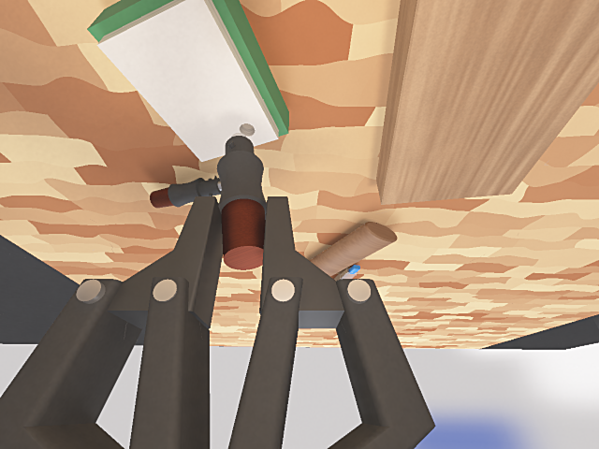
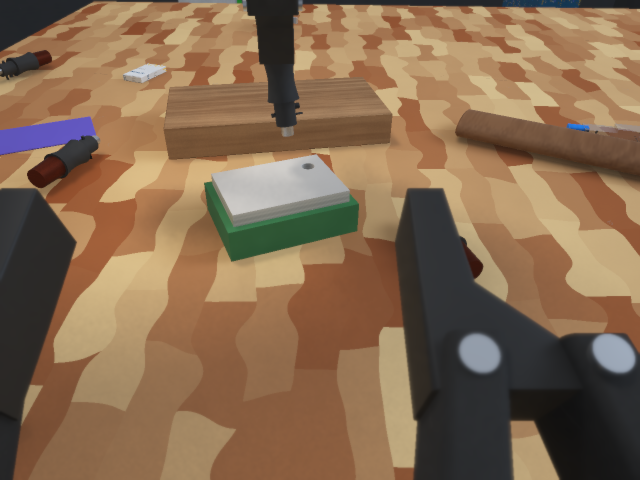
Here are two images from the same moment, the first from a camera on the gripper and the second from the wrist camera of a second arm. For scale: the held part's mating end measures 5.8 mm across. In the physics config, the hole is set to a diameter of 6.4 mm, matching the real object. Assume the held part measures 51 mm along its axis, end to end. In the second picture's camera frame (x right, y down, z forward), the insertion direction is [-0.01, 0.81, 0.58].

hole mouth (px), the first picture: (247, 130)
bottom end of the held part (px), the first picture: (238, 139)
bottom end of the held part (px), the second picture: (288, 134)
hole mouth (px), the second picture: (308, 166)
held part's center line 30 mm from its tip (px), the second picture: (279, 70)
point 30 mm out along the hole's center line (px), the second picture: (307, 108)
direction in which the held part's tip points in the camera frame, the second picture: [0.10, 0.89, 0.44]
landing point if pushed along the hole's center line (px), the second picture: (288, 166)
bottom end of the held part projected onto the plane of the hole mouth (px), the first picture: (243, 110)

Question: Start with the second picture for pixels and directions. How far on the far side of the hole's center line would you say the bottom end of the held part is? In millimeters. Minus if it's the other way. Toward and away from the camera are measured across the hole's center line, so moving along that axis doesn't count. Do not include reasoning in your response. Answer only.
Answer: 0

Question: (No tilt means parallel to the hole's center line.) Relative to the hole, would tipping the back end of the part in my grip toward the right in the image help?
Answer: Yes

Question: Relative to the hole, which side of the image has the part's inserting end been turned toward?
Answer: Right

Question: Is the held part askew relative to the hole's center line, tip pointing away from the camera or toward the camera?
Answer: toward

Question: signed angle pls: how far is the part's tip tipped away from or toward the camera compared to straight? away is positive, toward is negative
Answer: -9°

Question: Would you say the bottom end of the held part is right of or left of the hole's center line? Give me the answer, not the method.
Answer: left

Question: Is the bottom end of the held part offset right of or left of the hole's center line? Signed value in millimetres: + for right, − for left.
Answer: -10
